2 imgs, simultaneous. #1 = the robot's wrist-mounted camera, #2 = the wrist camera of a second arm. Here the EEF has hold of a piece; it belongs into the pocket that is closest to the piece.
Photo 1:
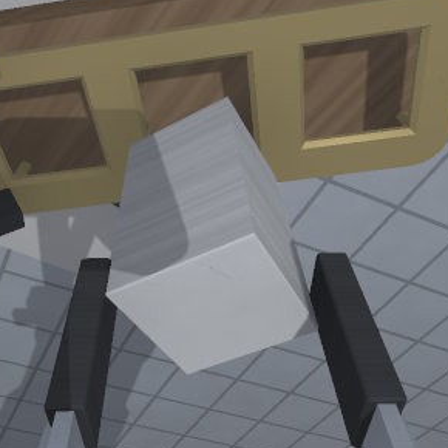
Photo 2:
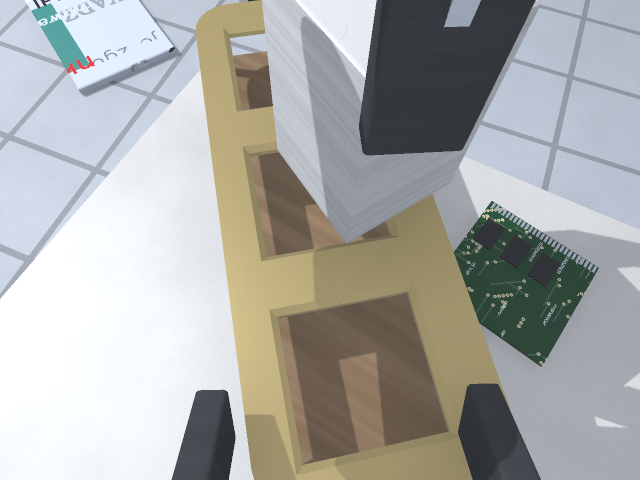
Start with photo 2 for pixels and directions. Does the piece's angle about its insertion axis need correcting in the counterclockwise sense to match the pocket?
No.
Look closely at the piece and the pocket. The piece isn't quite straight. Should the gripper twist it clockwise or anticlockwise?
clockwise
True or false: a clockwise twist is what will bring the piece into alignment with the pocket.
True
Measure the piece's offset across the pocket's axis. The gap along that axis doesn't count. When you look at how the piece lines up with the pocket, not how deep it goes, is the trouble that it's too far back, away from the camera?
Yes
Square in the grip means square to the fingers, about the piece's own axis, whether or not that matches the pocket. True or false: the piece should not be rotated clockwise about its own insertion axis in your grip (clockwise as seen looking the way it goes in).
False
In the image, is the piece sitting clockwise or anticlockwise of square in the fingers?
anticlockwise
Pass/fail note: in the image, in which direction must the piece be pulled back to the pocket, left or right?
Left
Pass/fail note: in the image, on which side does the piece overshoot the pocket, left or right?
Right
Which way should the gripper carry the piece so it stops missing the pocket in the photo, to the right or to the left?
It should carry it to the left.
